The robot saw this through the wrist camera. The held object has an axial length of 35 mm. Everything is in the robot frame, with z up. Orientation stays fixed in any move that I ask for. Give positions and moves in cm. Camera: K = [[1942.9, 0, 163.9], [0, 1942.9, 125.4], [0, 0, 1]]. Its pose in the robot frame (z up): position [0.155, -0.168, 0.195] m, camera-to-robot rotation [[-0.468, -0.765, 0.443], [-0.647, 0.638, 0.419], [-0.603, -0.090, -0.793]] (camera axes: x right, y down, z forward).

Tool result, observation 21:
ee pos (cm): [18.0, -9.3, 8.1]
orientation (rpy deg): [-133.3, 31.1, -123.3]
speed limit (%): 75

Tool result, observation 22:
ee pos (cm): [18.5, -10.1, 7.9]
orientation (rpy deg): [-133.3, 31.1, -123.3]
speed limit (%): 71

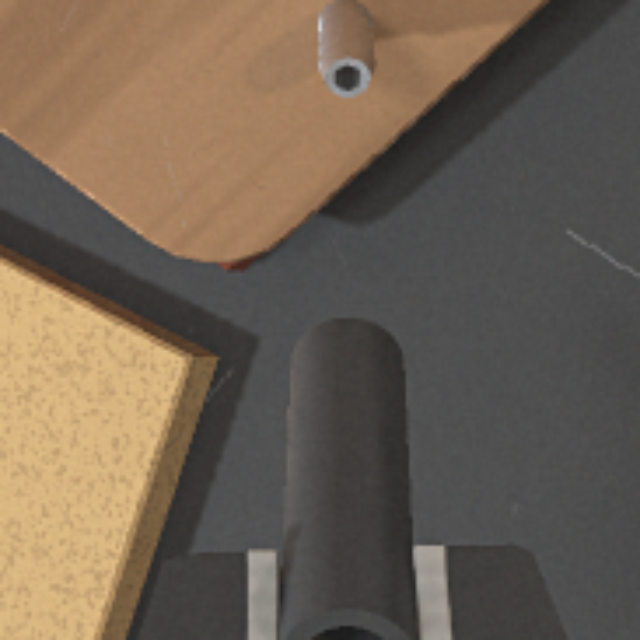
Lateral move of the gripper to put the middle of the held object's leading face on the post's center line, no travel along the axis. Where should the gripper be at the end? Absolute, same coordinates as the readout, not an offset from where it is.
[18.4, -10.1, 7.8]
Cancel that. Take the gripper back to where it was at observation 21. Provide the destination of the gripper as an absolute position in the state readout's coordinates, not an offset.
[18.0, -9.3, 8.1]
